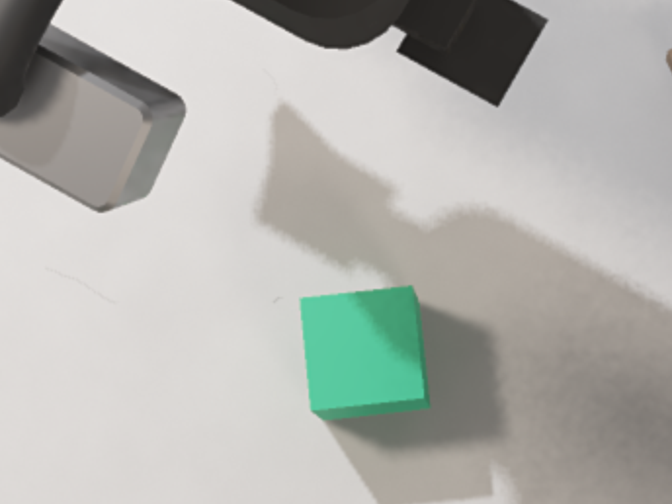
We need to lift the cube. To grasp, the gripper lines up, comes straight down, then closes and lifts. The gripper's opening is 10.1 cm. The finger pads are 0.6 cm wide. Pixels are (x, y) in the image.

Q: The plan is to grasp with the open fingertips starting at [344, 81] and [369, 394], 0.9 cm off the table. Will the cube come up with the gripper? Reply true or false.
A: false
